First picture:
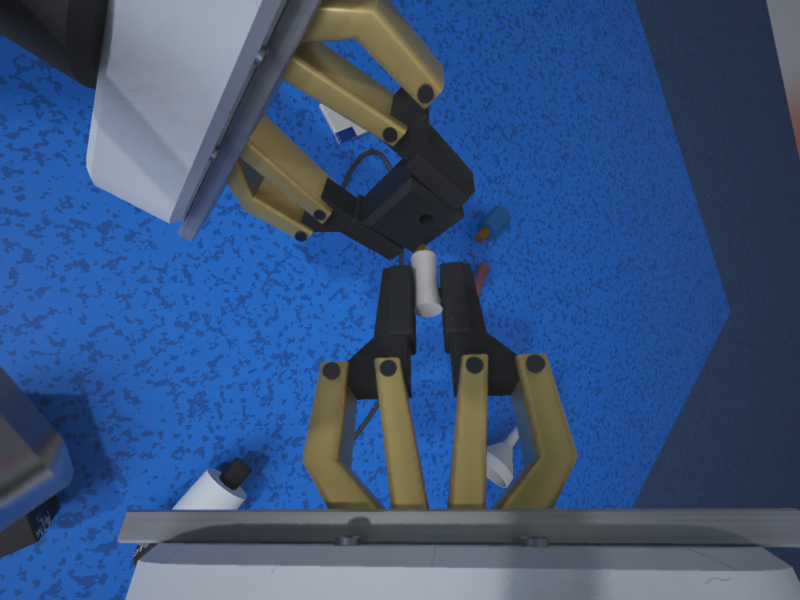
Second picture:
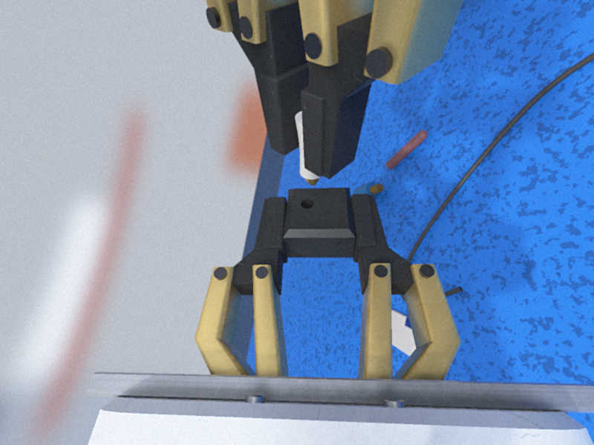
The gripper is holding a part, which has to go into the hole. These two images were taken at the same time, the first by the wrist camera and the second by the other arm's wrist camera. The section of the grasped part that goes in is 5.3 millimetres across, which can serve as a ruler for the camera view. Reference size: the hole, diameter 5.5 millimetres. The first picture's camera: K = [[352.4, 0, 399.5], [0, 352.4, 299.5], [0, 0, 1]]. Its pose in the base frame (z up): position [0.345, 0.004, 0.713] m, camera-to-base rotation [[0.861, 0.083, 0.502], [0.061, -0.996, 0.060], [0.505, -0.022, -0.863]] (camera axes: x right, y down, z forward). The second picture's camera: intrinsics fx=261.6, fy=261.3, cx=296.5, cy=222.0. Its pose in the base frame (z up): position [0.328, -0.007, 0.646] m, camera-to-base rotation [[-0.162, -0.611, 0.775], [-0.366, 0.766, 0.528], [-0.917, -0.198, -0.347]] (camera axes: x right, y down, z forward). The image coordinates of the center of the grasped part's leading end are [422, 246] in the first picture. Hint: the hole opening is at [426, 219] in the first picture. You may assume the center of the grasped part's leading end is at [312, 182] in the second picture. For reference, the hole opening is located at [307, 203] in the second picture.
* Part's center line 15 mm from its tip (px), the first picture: [425, 281]
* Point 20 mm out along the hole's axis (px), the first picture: [430, 262]
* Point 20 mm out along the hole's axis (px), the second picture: [304, 163]
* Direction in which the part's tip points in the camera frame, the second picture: [0.08, 0.65, 0.76]
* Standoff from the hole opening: 11 mm
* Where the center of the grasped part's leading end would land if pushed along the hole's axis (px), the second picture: [313, 204]
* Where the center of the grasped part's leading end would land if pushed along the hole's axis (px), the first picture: [420, 223]
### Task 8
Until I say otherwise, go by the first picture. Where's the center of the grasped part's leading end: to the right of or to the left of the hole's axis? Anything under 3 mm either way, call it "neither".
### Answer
neither
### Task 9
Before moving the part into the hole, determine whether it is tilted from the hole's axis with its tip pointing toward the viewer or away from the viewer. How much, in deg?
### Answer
0°
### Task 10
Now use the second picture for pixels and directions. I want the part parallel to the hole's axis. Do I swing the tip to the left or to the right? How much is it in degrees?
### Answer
0°
